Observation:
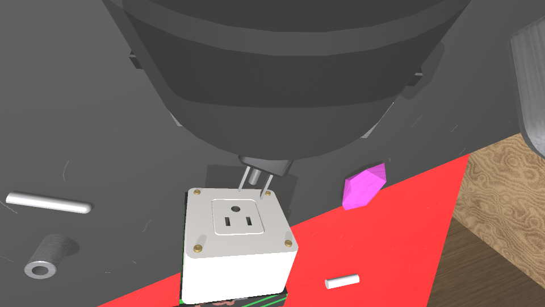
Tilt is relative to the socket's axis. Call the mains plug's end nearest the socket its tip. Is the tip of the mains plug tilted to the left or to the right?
The tip is tilted to the left.
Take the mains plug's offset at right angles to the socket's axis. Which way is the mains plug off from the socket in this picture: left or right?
right
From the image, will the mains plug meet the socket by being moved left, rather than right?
Yes
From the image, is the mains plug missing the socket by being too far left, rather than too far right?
No
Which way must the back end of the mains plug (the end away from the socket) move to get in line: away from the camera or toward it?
Toward it
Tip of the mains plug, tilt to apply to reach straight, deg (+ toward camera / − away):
-4°
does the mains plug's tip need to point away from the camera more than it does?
yes
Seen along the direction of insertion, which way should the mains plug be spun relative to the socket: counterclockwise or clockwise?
It should be spun counterclockwise.
